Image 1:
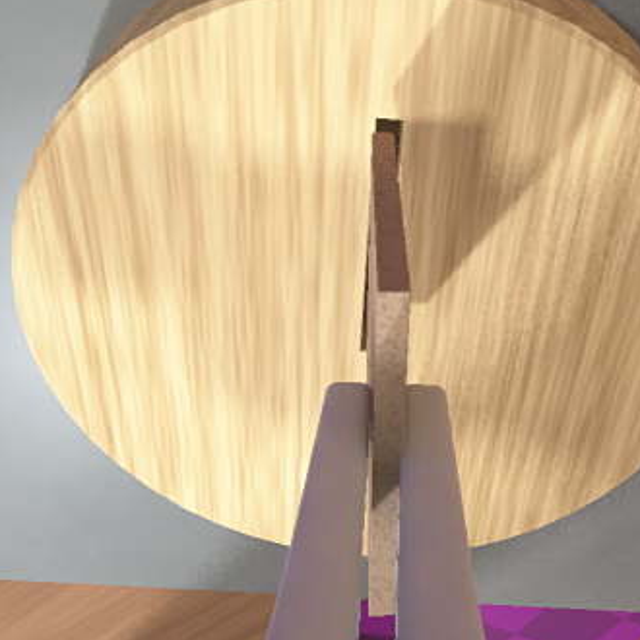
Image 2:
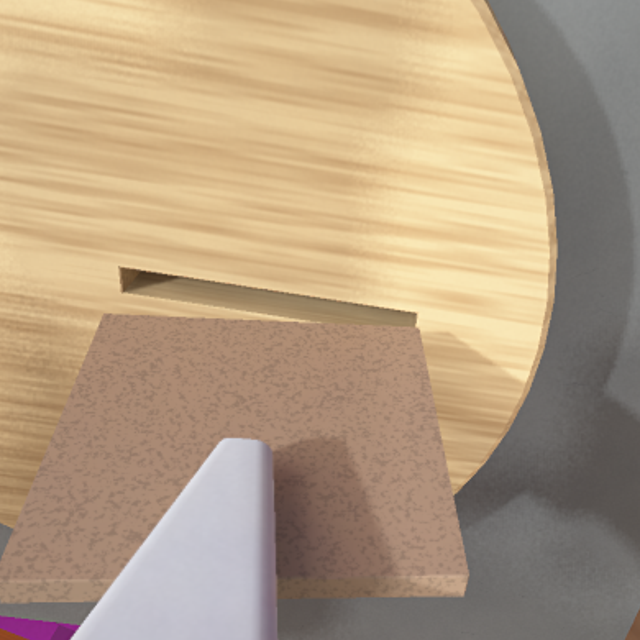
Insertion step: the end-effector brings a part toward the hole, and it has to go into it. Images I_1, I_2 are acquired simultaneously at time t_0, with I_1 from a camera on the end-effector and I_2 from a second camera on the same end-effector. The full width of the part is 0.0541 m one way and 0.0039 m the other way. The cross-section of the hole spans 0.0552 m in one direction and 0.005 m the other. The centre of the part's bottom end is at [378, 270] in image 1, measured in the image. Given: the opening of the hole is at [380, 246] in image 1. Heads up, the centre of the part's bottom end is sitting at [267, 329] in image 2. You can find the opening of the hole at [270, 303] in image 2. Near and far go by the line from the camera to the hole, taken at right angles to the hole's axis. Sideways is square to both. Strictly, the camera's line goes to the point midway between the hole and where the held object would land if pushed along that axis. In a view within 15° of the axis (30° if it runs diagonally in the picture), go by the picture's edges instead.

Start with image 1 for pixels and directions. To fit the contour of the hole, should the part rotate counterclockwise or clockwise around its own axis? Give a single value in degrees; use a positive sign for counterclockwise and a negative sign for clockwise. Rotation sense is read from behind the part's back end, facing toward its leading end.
-2

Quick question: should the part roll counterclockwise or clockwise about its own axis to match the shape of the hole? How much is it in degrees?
clockwise, 2 degrees

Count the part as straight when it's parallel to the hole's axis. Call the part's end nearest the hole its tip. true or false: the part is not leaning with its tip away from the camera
false

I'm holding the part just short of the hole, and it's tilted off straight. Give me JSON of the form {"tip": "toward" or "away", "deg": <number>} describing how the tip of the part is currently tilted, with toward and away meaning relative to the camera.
{"tip": "away", "deg": 8}

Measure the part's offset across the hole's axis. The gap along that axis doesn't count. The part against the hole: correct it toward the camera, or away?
away

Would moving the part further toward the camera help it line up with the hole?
No
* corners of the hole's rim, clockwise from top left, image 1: [376, 118], [404, 120], [383, 352], [360, 350]
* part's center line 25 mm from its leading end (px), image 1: [381, 337]
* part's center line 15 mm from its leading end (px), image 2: [262, 377]
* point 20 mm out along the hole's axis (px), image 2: [247, 355]
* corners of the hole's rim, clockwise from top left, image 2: [120, 267], [418, 314], [414, 337], [122, 293]
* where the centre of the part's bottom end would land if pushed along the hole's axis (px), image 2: [277, 304]
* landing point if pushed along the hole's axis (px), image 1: [380, 241]
